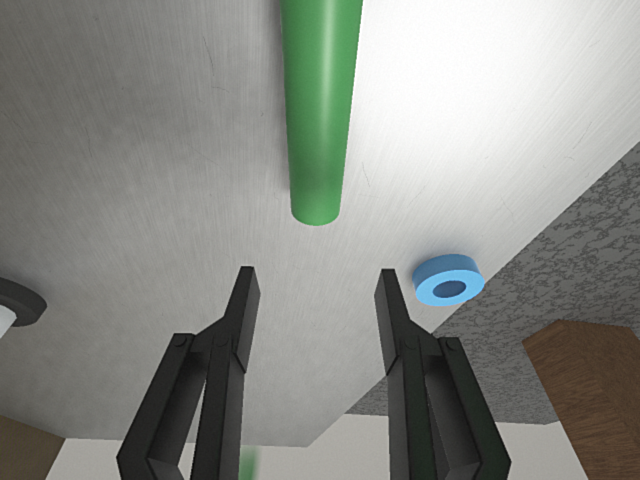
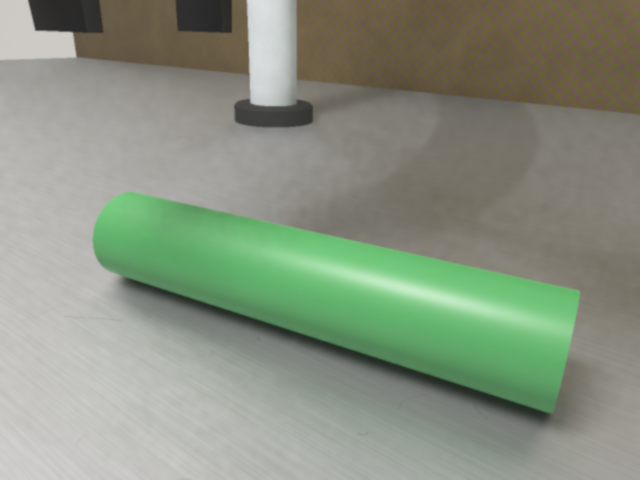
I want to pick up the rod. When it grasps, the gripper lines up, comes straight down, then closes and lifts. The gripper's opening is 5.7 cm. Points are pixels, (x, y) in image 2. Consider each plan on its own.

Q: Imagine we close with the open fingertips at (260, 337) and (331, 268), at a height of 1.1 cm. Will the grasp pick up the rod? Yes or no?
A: Yes

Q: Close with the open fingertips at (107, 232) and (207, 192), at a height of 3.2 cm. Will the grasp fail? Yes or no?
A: Yes

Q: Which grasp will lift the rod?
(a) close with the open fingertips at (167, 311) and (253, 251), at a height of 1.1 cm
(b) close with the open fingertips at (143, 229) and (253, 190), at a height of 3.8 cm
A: (a)

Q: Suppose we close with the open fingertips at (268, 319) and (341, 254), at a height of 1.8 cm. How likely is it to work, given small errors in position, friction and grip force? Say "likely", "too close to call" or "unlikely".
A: likely

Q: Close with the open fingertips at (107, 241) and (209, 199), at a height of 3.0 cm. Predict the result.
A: It slips out of the fingers as they lift.

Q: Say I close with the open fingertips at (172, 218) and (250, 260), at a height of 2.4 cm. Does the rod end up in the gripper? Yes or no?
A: No
